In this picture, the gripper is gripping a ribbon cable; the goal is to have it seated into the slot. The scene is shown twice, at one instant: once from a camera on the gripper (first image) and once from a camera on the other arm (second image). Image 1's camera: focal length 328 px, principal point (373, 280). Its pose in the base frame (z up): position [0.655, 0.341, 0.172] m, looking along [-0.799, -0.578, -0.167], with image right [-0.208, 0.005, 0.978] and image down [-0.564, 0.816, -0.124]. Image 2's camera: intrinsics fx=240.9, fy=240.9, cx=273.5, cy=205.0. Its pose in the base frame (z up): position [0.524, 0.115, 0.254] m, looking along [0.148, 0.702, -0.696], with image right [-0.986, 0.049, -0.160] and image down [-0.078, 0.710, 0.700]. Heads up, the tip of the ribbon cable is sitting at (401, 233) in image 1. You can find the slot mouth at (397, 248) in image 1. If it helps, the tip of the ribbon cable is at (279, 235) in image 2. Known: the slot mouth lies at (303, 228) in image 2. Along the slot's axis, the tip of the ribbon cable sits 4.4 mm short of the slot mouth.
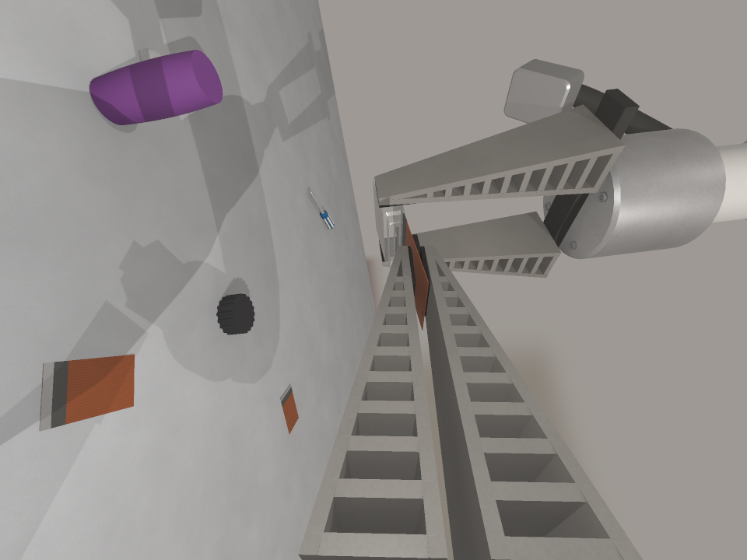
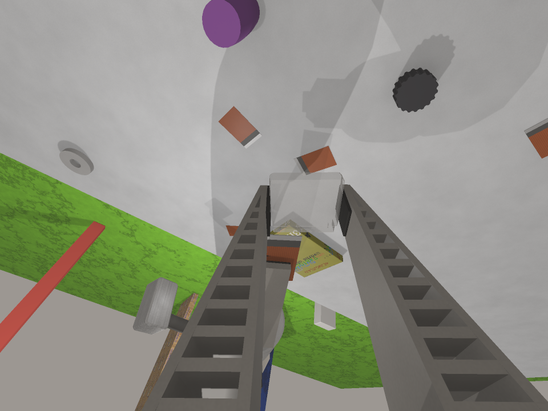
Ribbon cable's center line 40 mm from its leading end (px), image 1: (421, 297)
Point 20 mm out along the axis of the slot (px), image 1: (406, 278)
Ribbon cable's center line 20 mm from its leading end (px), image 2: (276, 256)
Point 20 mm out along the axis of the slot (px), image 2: (301, 251)
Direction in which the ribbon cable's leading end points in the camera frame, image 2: [0.09, -0.80, -0.59]
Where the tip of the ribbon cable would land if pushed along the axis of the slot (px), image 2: (279, 229)
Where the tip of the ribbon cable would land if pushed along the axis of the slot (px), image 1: (399, 227)
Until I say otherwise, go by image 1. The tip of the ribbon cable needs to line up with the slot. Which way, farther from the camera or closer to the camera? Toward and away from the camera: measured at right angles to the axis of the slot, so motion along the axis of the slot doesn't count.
Farther
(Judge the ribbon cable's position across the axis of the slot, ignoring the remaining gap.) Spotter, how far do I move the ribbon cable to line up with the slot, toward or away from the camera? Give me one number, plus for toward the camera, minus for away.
-14.1 mm
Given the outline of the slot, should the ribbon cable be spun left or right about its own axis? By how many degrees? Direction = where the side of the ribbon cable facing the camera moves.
Left, 2 degrees
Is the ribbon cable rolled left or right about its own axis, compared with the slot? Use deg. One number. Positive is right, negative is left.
2
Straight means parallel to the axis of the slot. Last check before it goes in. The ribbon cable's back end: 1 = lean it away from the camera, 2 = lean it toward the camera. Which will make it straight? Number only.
1
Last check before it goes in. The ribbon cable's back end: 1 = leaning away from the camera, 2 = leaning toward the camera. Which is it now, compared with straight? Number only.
2
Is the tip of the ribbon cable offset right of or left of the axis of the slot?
Right
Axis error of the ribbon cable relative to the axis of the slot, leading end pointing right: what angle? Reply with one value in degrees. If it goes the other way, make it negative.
0
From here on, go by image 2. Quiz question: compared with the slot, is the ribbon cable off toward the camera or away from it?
Toward it
